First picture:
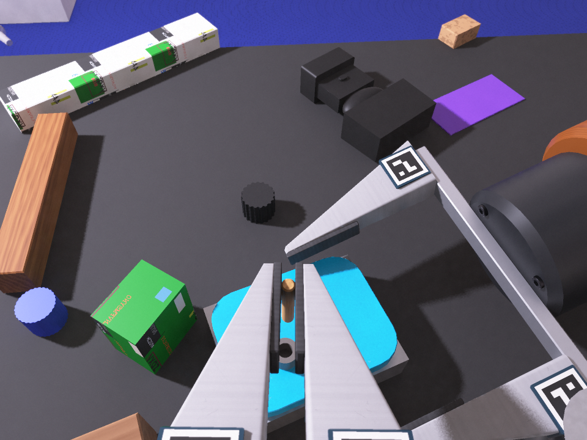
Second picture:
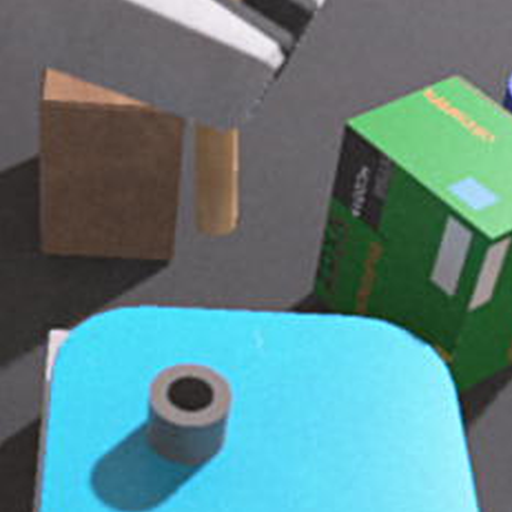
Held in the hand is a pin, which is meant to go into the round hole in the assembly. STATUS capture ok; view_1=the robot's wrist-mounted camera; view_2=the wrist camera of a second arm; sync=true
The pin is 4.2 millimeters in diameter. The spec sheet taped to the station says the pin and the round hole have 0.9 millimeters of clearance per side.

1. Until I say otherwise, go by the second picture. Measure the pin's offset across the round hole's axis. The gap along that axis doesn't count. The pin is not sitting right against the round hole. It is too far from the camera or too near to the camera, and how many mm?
Too near to the camera, by 1.2 mm.
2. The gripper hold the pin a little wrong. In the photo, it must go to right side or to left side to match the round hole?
Left side
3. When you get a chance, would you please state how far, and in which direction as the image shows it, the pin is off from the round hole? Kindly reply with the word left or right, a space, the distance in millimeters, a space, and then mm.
right 0.6 mm
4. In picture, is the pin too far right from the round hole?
Yes
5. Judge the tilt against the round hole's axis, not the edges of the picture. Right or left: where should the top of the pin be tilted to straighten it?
right
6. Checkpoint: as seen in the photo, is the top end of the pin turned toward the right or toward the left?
left
